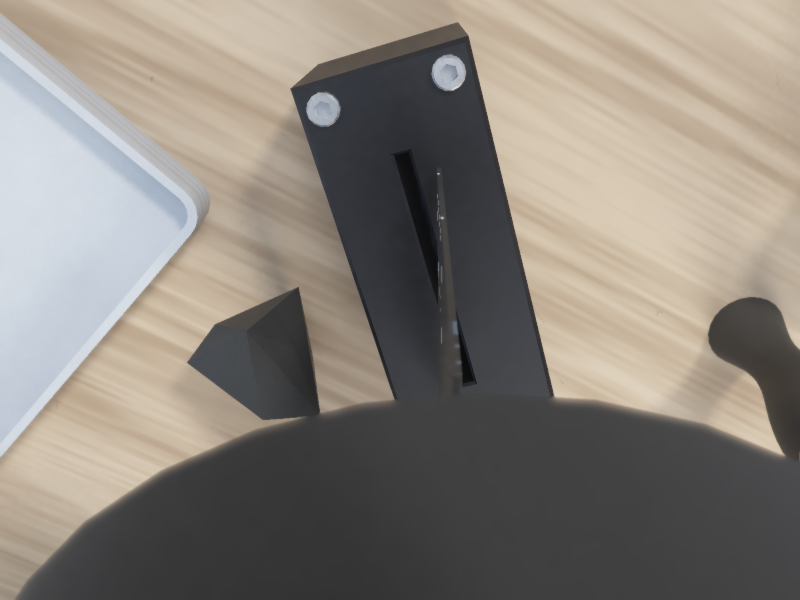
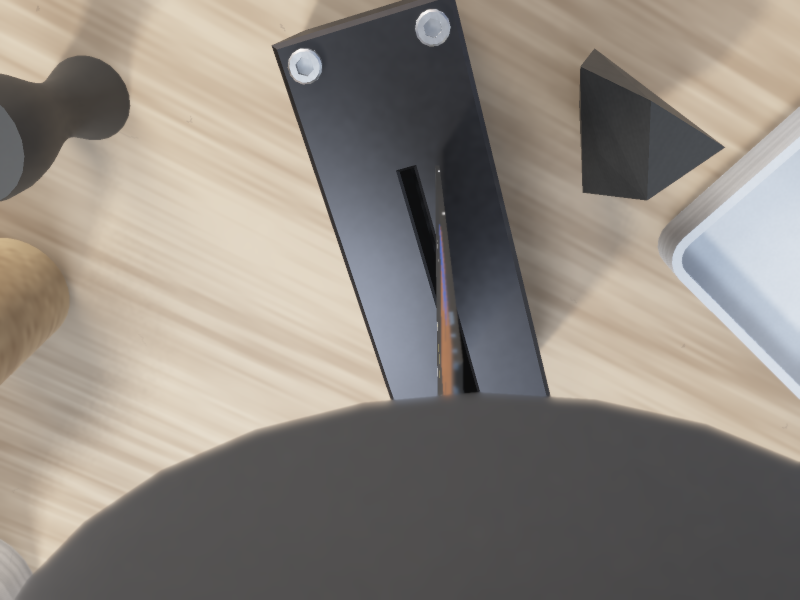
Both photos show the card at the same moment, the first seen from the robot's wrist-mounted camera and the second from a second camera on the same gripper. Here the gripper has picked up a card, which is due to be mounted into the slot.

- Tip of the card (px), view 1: [440, 289]
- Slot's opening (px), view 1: [436, 276]
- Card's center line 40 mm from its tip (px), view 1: [445, 381]
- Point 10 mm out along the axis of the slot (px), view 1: [437, 294]
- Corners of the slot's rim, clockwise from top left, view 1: [394, 156], [408, 152], [474, 382], [460, 385]
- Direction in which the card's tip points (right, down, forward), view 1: [0.02, -0.40, 0.92]
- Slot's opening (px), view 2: [441, 290]
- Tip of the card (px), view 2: [438, 287]
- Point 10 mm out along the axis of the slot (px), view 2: [442, 308]
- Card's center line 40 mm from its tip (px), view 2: [444, 377]
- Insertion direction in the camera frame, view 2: [0.02, -0.39, 0.92]
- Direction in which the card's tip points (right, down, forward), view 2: [0.02, -0.39, 0.92]
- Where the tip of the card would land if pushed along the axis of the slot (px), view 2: [438, 282]
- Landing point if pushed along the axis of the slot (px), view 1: [439, 284]
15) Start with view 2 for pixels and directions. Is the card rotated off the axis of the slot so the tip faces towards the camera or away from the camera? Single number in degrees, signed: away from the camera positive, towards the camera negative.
0
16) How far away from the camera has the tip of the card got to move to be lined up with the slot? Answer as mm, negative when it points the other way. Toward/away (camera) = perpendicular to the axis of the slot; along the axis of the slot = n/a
1.9
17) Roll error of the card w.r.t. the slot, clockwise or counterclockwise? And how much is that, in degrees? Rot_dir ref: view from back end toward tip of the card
Clockwise, 14 degrees
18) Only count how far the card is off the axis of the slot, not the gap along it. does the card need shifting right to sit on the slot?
yes
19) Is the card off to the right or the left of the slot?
It's off to the left.
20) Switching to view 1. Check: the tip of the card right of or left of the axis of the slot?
Right
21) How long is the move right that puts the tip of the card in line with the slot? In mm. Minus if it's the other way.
-0.6
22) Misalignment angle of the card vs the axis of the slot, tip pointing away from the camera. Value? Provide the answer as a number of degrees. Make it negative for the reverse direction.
0
